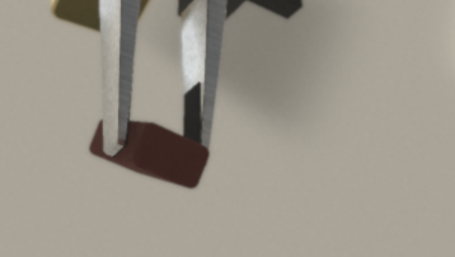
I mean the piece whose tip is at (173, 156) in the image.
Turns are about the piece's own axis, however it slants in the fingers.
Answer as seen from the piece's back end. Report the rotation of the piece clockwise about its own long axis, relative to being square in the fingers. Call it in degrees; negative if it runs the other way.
-7

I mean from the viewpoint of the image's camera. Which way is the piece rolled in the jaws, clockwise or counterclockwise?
Clockwise
